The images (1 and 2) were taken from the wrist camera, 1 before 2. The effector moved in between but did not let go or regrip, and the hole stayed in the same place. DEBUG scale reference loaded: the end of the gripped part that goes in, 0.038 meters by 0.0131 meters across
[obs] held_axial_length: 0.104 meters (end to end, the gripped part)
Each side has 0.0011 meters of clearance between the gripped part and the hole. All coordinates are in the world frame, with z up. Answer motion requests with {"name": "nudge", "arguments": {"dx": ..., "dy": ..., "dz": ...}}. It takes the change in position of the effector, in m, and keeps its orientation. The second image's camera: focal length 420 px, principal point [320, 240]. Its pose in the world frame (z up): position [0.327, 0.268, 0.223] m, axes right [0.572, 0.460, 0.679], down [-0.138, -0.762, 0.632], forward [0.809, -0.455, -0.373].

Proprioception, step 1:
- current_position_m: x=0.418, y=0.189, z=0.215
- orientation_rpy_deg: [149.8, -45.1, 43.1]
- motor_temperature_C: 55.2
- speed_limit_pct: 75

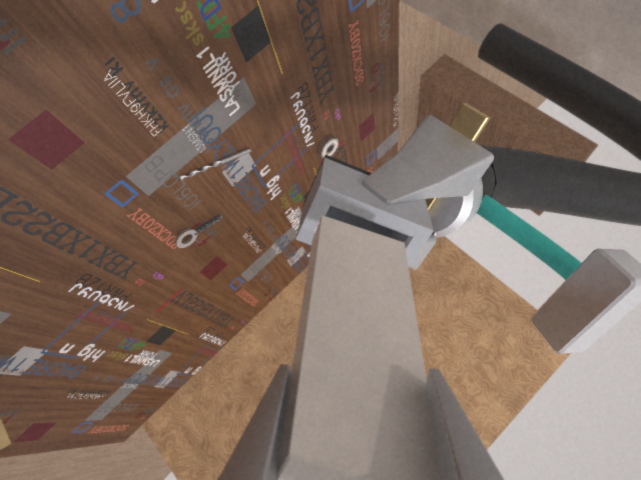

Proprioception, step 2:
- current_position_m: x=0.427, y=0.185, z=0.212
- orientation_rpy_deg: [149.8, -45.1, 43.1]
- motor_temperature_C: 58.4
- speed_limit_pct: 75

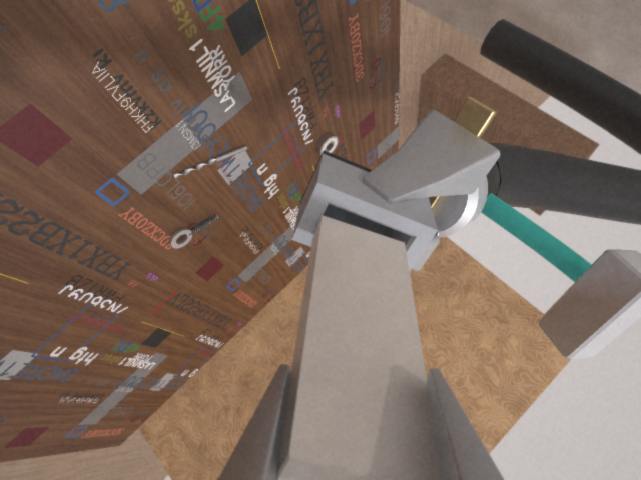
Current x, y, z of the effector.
x=0.427, y=0.185, z=0.212
